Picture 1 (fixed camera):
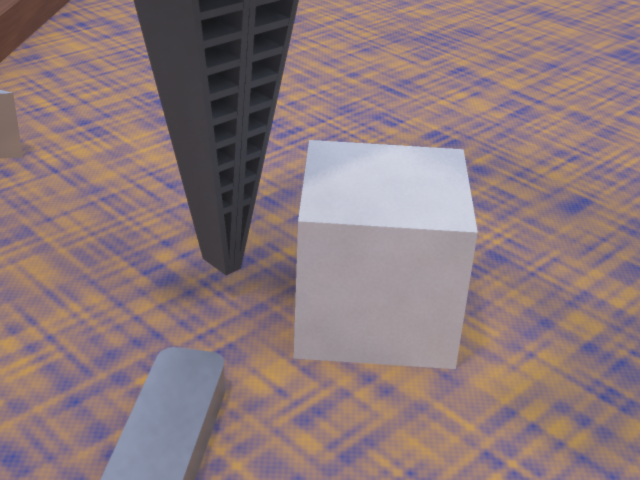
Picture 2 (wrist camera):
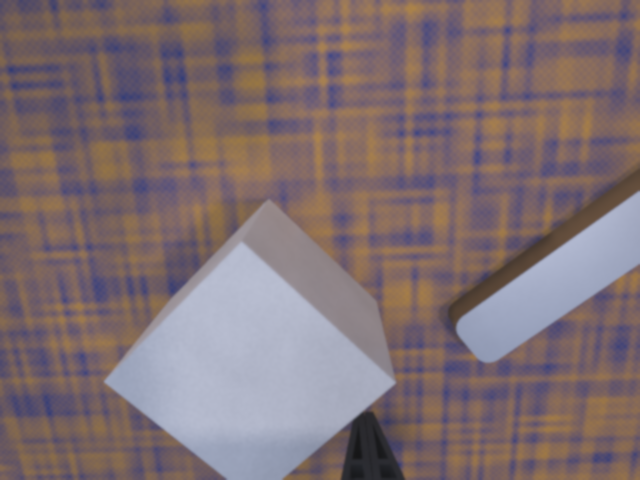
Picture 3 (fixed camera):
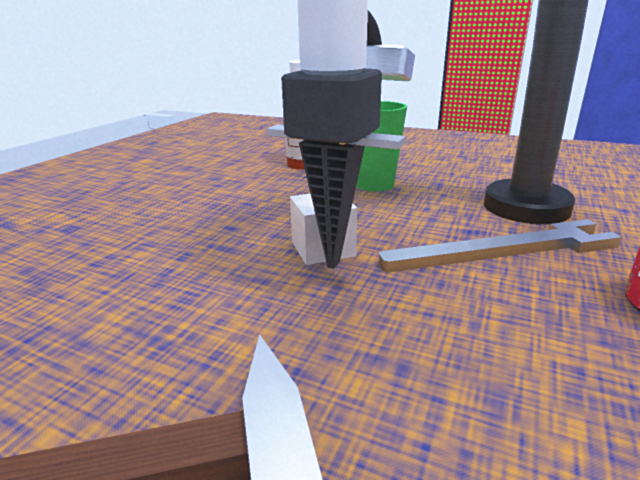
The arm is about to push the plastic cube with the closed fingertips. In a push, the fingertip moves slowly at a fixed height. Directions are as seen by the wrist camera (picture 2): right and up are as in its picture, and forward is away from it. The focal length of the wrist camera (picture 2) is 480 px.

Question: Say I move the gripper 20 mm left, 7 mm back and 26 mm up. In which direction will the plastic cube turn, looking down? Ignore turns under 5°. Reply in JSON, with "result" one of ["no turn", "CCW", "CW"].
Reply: {"result": "no turn"}

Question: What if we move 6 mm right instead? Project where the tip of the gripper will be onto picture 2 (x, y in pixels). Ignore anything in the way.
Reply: (381, 427)
